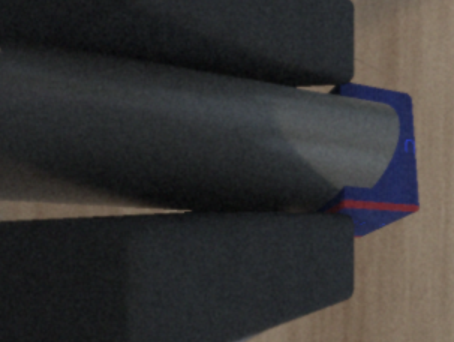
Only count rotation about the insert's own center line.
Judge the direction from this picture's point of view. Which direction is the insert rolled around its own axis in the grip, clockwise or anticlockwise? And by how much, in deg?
anticlockwise, 15.0 deg

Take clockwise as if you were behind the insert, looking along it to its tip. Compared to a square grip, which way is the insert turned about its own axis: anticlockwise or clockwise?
anticlockwise

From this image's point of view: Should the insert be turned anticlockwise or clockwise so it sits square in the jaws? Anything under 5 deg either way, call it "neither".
clockwise
